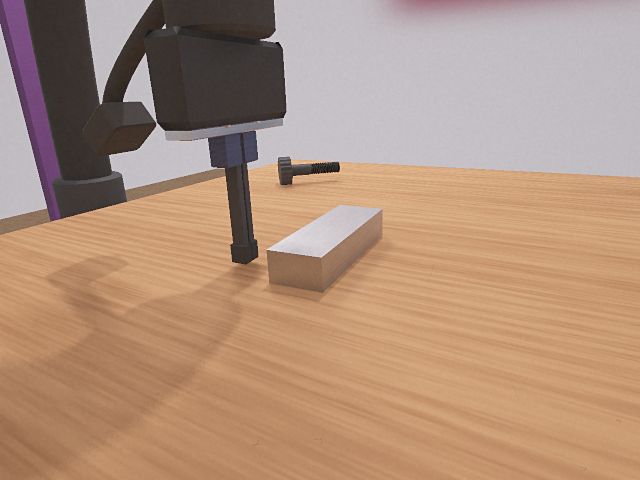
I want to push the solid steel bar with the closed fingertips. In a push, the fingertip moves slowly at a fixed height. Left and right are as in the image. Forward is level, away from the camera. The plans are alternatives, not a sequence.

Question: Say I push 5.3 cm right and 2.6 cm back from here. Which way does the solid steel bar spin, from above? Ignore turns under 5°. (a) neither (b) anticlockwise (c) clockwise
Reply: b

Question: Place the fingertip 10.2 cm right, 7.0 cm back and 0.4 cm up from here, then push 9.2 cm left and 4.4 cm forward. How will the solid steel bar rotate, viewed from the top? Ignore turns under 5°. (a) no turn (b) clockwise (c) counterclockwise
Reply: b

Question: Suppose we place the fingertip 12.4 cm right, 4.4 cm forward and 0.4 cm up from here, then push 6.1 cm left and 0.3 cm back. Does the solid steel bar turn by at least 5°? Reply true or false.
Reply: true

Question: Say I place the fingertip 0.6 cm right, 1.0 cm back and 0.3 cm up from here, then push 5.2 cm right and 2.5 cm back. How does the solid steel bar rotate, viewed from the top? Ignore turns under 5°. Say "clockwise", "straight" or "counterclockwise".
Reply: counterclockwise
